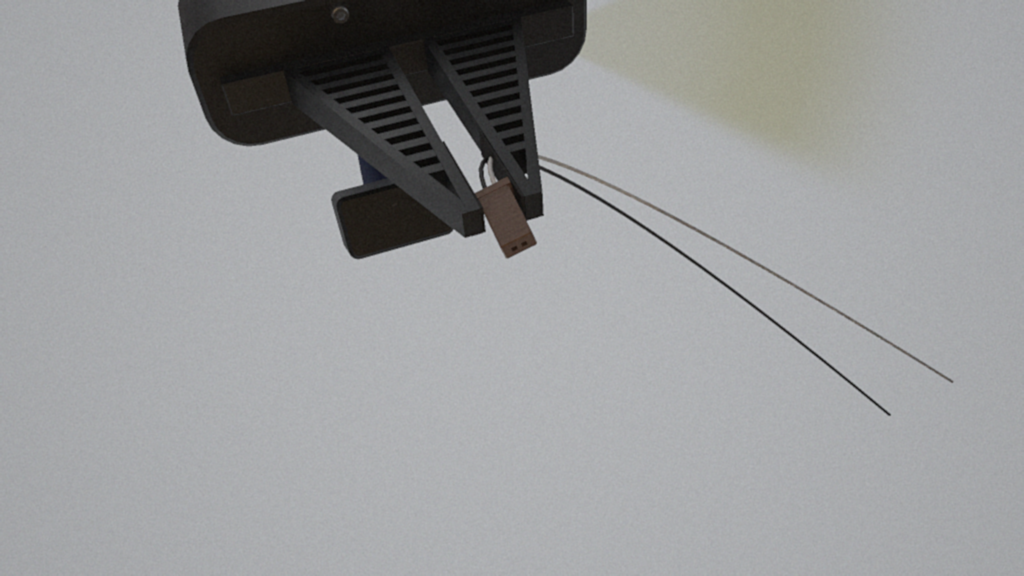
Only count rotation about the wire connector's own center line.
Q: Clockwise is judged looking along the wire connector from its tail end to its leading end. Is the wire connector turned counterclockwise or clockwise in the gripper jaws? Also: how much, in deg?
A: clockwise, 17°
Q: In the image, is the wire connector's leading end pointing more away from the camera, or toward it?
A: toward
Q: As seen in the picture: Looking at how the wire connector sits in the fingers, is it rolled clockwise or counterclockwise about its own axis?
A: counterclockwise
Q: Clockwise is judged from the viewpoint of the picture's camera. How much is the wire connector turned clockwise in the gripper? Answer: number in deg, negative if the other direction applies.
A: -17
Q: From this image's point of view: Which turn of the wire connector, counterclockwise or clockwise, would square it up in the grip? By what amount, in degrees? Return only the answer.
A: clockwise, 17°
